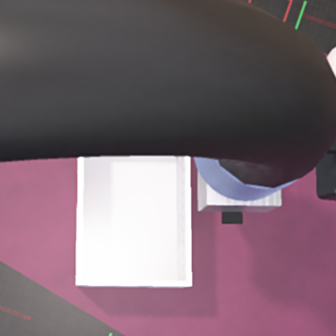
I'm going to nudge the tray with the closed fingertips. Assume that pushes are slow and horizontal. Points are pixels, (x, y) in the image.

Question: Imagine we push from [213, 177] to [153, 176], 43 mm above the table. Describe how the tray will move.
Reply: It slides, and turns counterclockwise by about 10° (seen from above).
